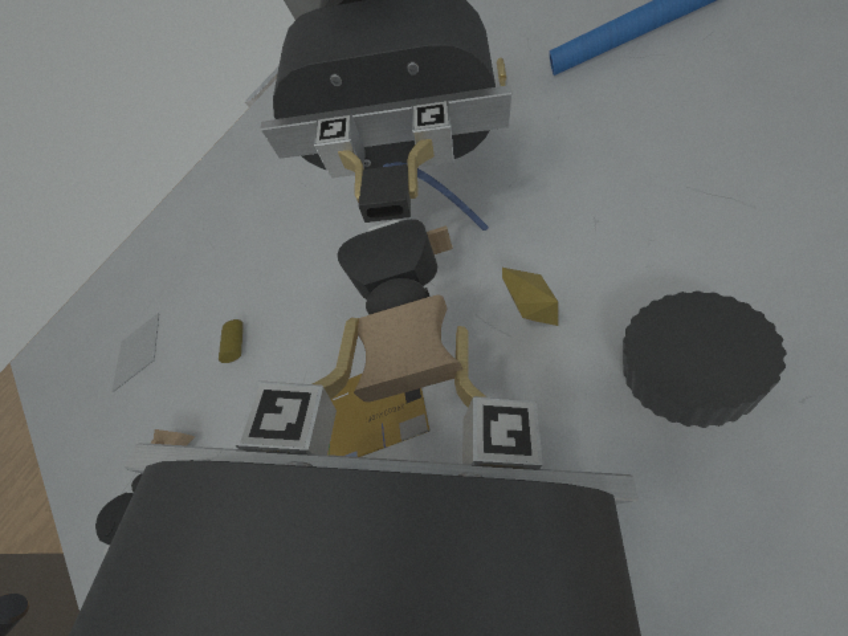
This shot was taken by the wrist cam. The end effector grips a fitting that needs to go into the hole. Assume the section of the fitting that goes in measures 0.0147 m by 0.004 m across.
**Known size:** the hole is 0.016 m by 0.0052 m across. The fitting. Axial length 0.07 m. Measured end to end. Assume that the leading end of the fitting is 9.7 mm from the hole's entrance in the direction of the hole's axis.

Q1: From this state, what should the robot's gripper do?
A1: Swing the fitting's tail end 9° left and 3° away from the camera, pivoting on its tip. Roll it 6° clockwise, as seen from its tail end. Then push it straight in.
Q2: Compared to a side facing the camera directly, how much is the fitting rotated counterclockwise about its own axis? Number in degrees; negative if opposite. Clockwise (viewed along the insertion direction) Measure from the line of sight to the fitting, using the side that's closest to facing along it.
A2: 13
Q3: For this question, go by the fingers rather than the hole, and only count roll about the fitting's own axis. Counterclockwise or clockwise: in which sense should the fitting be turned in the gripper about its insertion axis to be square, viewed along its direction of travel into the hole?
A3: Clockwise
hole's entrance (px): (384, 211)
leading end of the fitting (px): (384, 227)
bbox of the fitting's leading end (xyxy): [367, 219, 400, 234]
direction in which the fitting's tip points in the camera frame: [-0.19, -0.82, 0.54]
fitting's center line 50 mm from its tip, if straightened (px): (376, 332)
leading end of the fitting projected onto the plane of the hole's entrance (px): (385, 211)
